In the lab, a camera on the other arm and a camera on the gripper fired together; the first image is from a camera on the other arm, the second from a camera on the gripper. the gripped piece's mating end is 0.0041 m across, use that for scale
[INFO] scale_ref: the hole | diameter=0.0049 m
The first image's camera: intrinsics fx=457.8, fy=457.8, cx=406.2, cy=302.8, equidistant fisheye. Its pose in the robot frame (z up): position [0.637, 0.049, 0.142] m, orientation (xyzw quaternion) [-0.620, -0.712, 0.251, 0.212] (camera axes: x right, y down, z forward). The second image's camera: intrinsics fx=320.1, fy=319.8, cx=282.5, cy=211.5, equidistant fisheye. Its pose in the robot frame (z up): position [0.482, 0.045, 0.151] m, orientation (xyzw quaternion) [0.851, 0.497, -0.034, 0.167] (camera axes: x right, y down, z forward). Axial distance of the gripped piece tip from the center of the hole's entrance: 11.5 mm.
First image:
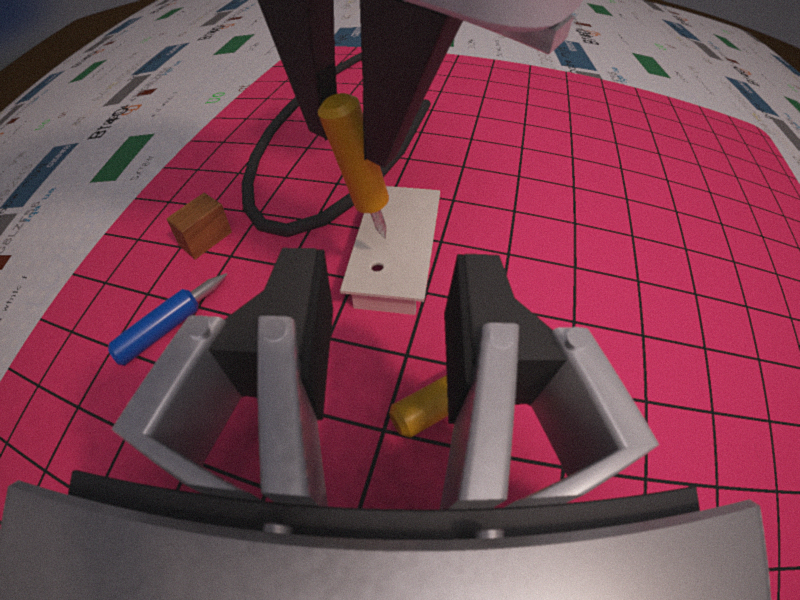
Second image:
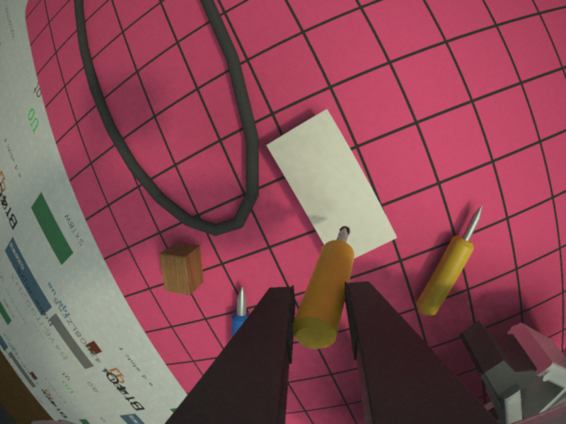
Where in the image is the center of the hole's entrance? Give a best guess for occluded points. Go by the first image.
(377,266)
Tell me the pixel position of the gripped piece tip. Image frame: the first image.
(385,238)
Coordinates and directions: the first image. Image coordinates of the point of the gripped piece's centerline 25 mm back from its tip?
(368,190)
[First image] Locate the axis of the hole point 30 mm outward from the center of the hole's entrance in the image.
(372,206)
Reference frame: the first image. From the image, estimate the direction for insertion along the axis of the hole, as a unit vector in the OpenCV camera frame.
[0.01, 0.62, 0.78]
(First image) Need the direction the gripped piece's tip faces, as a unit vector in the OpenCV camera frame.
[0.19, 0.53, 0.83]
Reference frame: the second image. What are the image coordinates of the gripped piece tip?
(345,228)
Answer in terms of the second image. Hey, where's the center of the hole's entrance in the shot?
(344,231)
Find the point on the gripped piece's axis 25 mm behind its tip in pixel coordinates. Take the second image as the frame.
(335,261)
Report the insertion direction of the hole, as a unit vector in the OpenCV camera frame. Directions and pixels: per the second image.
[0.23, -0.25, 0.94]
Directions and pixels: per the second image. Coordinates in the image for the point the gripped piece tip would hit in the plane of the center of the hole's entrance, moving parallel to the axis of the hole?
(346,220)
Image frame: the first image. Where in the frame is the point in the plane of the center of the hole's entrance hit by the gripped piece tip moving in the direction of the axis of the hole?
(386,259)
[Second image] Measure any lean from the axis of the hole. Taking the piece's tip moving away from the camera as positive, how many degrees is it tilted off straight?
-11°
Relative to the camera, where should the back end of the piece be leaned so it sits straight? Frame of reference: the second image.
Toward the camera
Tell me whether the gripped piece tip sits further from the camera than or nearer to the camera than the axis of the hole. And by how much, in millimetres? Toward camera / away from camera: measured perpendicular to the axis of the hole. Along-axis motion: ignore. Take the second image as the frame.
5.0 mm nearer
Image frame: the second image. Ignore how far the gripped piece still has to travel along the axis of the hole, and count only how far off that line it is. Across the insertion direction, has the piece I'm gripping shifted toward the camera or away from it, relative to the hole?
It has shifted toward the camera.
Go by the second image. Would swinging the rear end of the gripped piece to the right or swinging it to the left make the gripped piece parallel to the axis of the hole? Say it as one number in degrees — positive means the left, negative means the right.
-4
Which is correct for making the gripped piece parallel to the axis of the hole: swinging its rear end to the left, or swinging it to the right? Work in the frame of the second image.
right
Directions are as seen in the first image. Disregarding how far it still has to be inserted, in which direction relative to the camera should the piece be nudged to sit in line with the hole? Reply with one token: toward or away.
toward
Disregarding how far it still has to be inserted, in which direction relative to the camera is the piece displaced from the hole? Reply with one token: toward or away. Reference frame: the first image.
away
